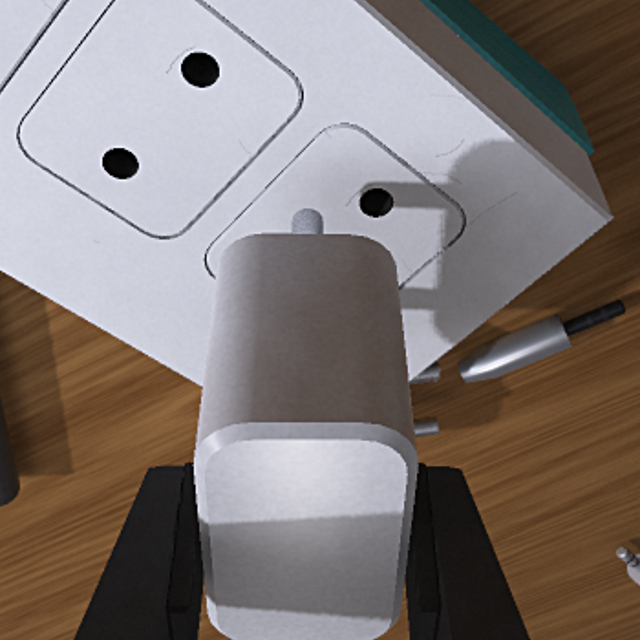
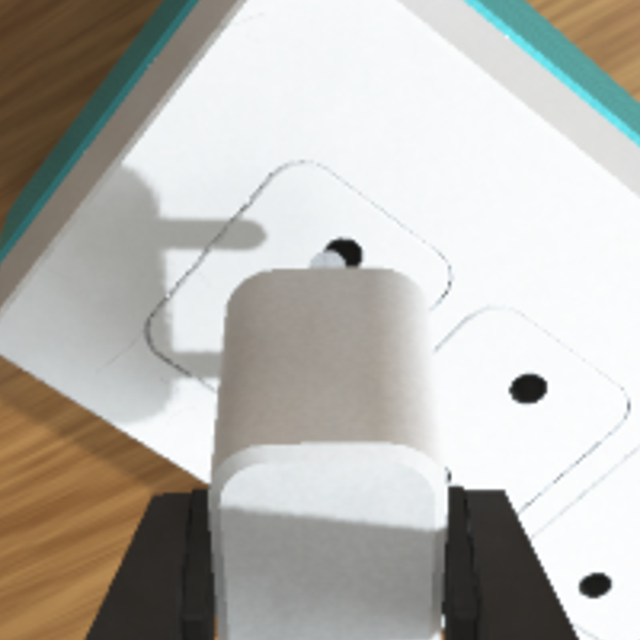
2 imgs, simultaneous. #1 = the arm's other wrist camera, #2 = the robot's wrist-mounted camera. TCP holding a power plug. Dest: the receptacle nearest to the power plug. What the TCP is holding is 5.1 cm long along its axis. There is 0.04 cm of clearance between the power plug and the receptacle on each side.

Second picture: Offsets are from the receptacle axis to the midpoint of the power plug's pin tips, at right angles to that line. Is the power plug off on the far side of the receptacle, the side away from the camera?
No
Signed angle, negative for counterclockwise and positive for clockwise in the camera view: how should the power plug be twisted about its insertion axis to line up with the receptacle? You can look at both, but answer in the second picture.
40°
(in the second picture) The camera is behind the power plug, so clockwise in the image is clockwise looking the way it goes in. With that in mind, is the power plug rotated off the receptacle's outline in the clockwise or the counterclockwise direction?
It's rotated off in the counterclockwise direction.
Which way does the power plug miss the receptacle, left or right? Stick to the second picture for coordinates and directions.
right
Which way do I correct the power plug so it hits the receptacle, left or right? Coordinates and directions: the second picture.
left
